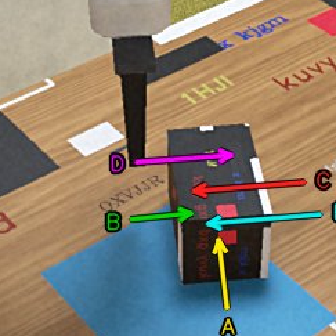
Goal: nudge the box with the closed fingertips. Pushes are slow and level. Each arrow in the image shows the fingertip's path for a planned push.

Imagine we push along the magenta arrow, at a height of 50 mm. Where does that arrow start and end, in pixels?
From (136, 162) to (231, 155)

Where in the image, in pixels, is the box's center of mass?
(216, 201)

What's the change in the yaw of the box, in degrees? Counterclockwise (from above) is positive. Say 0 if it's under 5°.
-37
